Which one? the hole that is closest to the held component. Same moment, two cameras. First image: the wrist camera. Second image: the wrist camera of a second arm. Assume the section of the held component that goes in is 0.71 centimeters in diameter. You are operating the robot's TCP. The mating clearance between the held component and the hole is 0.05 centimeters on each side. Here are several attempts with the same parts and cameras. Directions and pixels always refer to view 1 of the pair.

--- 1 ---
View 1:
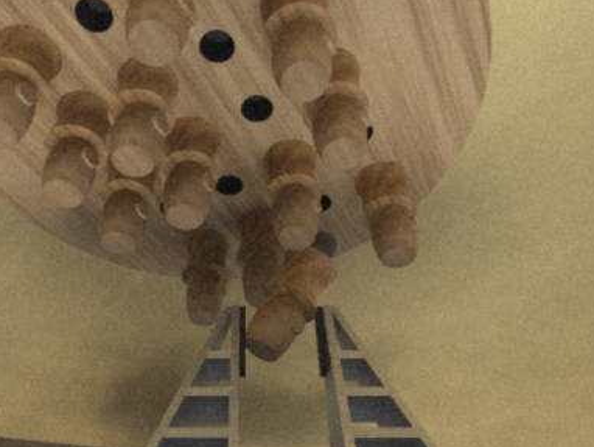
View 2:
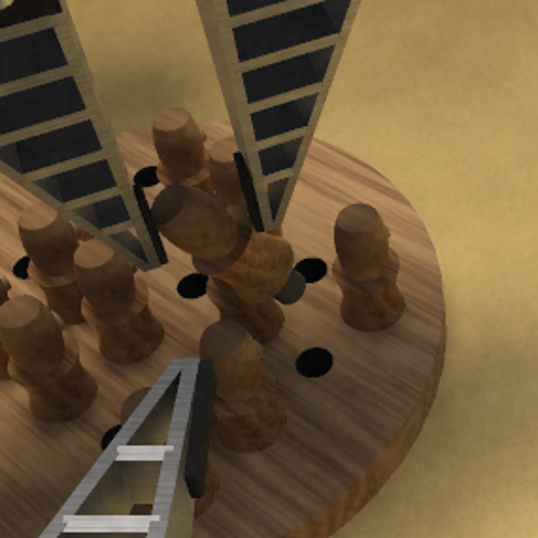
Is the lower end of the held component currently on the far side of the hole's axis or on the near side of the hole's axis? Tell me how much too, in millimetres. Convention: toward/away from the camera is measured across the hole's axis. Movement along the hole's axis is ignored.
5 mm to the near side
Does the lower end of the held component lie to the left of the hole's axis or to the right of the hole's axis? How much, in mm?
1 mm right

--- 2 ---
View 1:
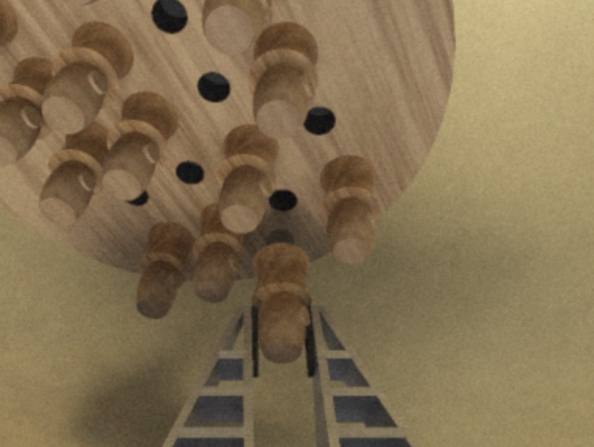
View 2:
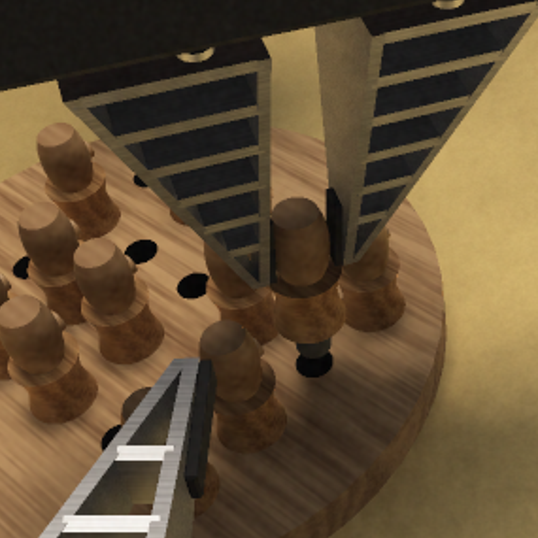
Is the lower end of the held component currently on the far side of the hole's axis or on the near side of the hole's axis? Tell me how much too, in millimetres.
4 mm to the far side

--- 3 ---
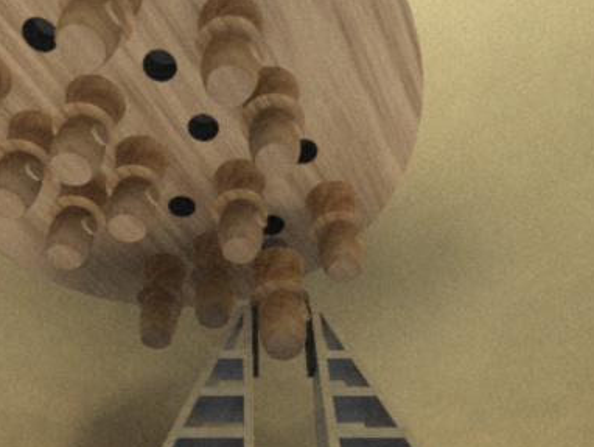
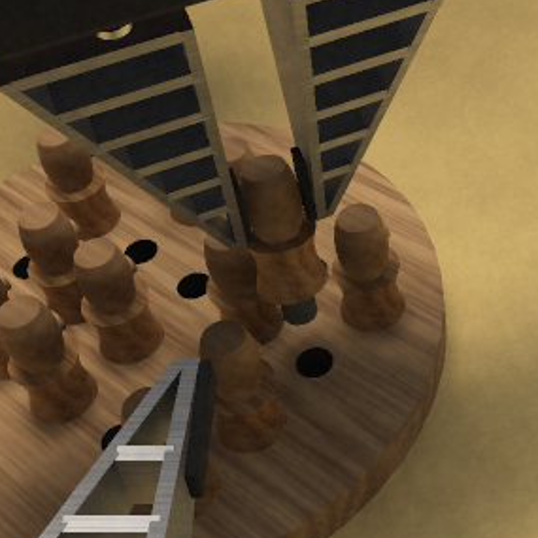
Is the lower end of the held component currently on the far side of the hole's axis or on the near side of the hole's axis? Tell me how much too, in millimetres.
3 mm to the near side
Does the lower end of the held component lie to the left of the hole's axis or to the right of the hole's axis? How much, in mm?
0 mm

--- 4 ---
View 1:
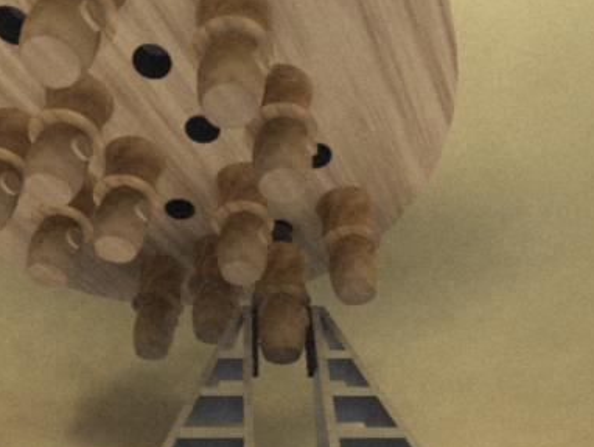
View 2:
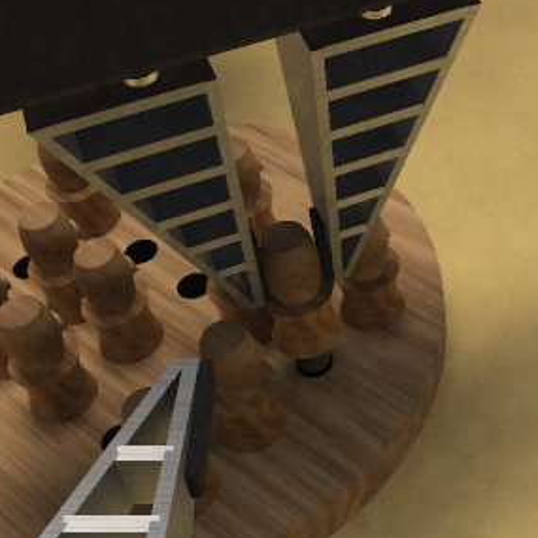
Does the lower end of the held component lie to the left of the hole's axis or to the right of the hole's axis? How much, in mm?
0 mm

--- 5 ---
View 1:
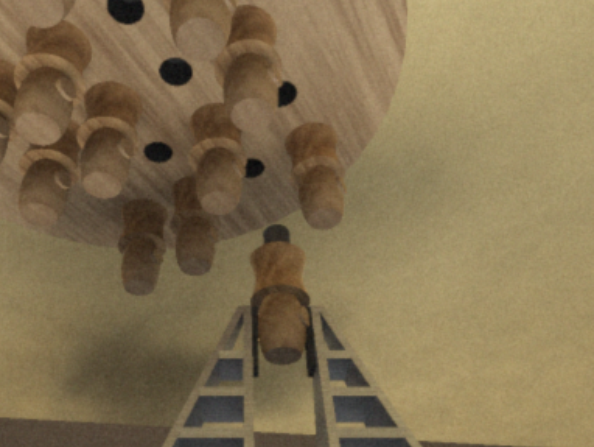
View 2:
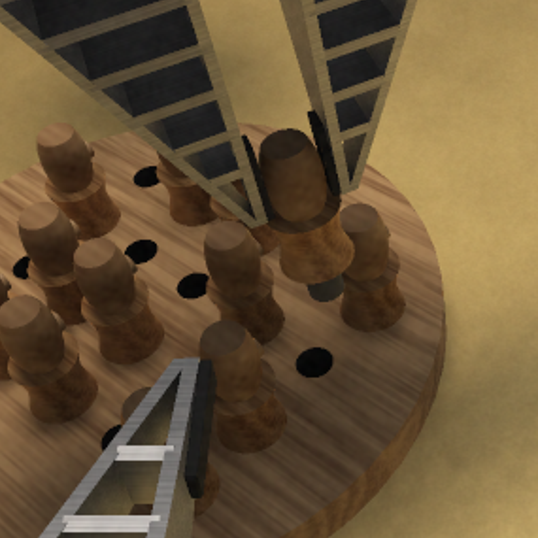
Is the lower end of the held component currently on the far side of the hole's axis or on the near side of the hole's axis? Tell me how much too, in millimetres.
2 mm to the far side
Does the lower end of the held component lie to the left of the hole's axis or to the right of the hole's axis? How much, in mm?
5 mm right

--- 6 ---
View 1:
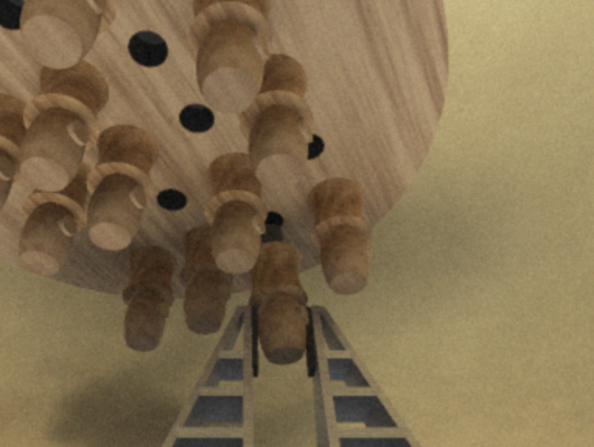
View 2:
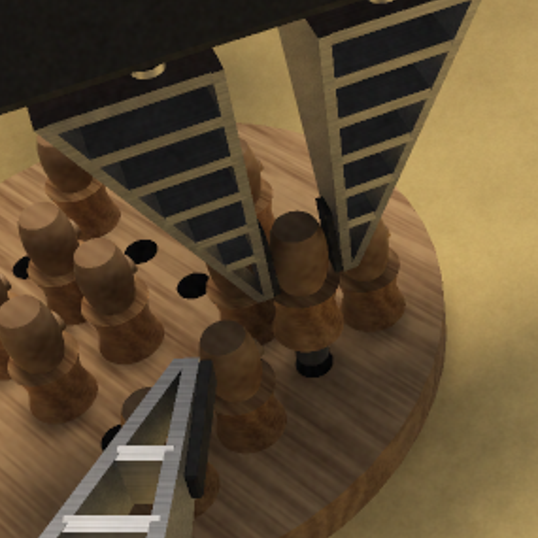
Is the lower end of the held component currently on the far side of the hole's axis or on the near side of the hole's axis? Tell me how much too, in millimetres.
0 mm
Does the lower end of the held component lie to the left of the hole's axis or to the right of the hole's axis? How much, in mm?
0 mm
